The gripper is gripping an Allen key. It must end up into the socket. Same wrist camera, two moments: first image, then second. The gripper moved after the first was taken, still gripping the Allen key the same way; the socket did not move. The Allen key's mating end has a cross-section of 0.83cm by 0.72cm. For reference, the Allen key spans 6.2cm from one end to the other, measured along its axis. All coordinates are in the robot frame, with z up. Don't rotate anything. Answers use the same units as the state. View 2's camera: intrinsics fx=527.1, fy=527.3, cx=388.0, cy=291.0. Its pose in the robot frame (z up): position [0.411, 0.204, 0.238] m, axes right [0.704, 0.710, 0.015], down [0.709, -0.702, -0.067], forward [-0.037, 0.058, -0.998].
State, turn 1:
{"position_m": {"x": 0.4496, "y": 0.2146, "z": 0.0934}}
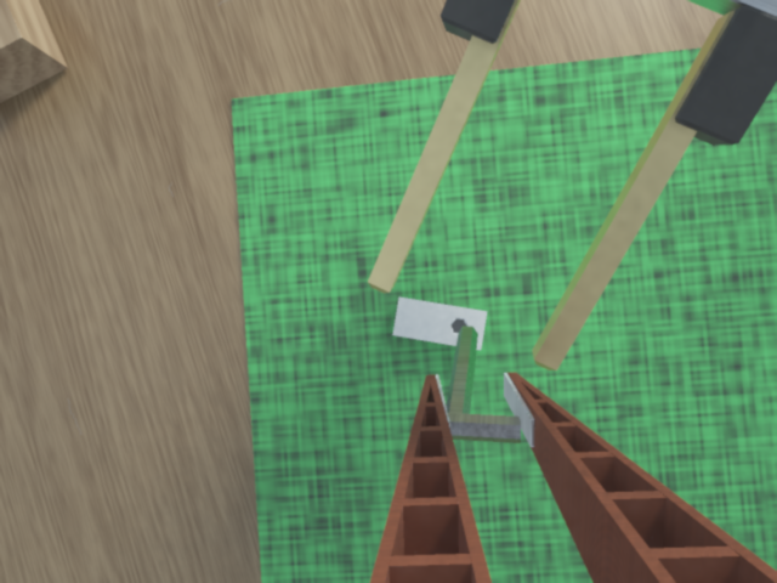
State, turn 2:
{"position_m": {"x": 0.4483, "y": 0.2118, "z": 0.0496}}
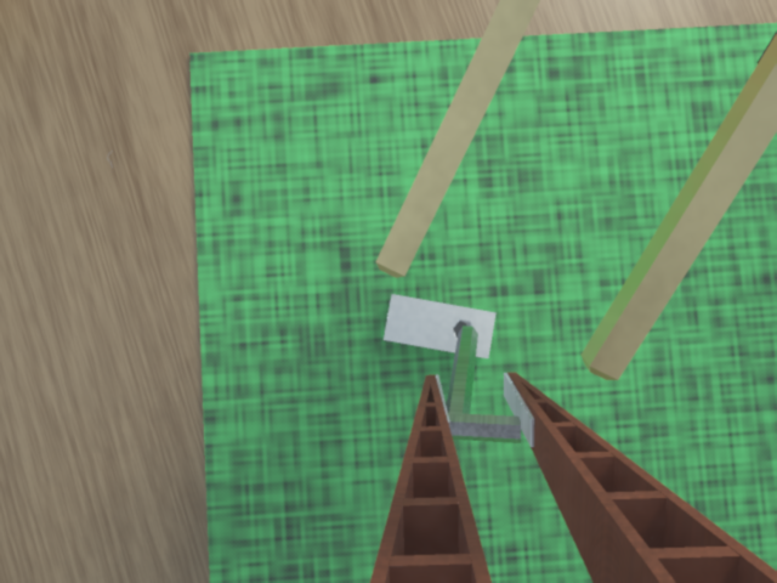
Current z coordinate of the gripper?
0.0496
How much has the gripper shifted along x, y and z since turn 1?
{"x": -0.0013, "y": -0.0028, "z": -0.0438}
